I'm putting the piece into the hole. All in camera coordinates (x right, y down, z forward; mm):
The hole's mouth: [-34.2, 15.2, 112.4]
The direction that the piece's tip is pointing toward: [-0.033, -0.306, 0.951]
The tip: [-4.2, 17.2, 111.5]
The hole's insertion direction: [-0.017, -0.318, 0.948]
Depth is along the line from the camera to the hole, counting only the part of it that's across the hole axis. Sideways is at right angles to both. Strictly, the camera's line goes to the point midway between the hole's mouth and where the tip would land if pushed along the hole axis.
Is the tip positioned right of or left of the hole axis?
right
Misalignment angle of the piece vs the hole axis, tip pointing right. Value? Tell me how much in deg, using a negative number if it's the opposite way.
-1
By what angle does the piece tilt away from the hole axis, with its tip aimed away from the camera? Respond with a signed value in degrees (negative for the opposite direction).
1
